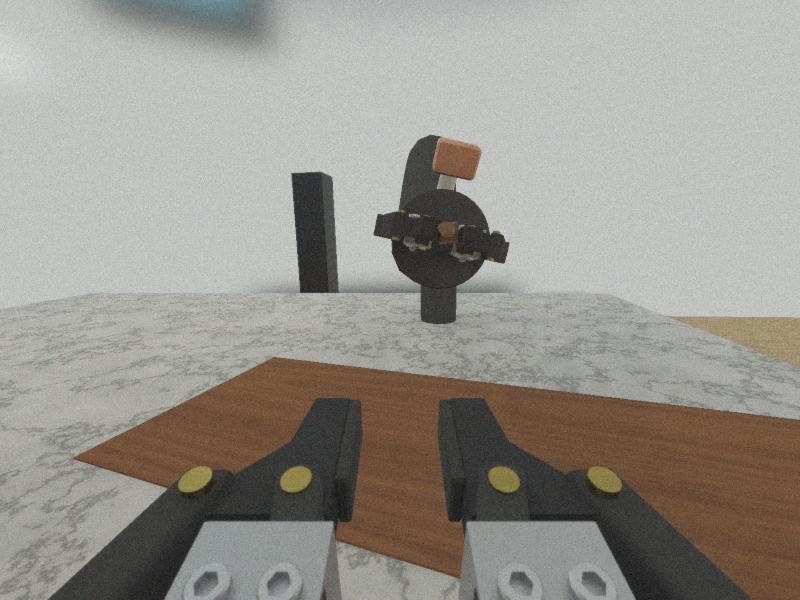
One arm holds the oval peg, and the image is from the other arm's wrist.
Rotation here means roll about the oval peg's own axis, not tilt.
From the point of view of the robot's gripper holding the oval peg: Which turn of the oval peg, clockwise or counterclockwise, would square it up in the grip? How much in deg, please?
16.1° counterclockwise
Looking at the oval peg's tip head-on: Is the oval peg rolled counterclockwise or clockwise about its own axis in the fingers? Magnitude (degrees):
16.1° counterclockwise
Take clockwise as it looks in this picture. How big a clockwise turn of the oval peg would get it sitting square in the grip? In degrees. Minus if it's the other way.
16.1
